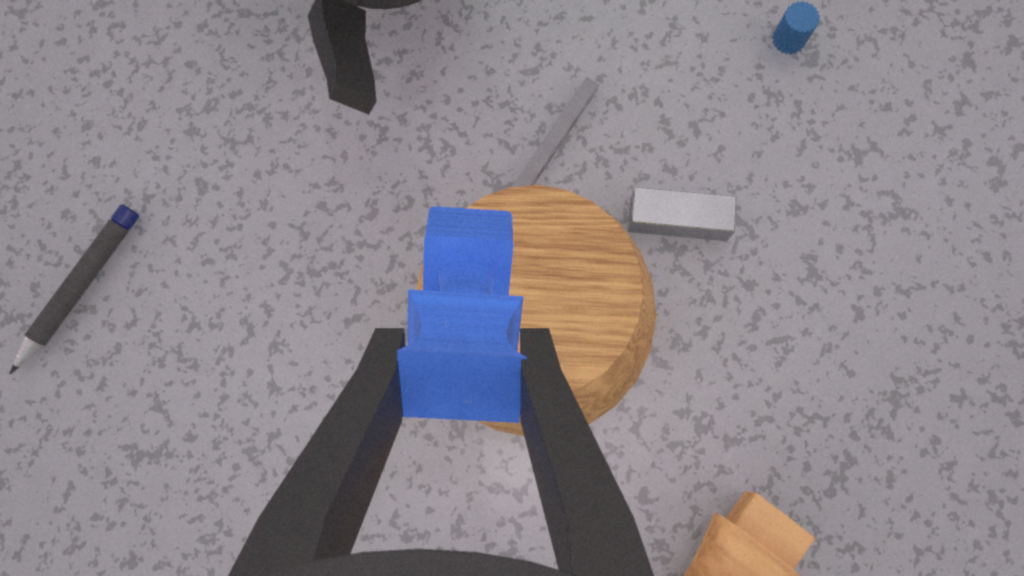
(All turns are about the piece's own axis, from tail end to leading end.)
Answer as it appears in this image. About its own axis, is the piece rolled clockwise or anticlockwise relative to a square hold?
Clockwise
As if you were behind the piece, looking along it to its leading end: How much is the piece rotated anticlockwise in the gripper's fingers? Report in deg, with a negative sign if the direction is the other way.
-5
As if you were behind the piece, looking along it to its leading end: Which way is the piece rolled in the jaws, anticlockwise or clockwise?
Clockwise
